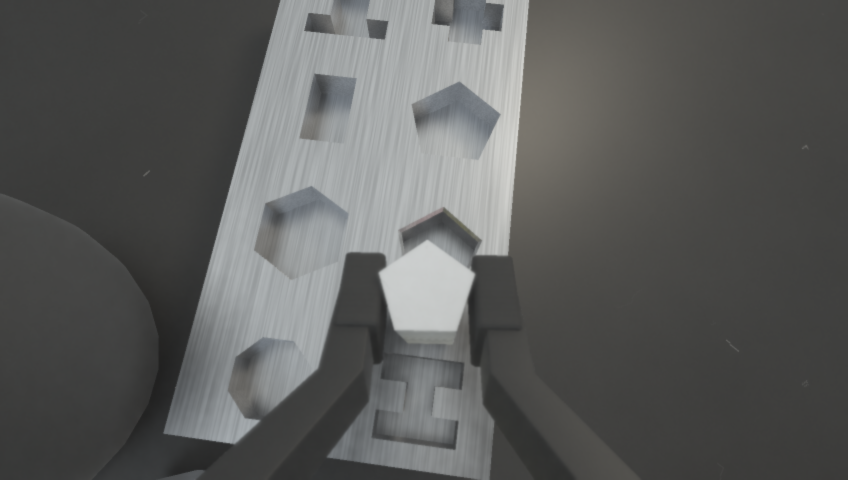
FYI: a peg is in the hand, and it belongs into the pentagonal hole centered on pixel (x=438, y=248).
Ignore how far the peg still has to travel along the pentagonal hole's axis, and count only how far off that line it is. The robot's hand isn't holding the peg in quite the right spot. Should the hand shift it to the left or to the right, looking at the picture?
It should shift it to the right.
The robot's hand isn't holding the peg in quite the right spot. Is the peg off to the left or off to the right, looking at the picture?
It's off to the left.
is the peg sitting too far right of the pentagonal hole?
no
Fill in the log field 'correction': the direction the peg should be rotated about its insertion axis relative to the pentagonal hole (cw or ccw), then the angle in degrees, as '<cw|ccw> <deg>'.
cw 6
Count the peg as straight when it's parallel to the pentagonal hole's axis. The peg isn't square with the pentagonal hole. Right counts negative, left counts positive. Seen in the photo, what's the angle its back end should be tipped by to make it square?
-2°
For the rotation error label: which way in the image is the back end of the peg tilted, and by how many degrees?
Left, 2°
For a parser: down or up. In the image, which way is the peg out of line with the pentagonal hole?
down
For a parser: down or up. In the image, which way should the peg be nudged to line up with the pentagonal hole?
up
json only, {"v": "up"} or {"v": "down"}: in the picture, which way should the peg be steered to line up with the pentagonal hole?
{"v": "up"}
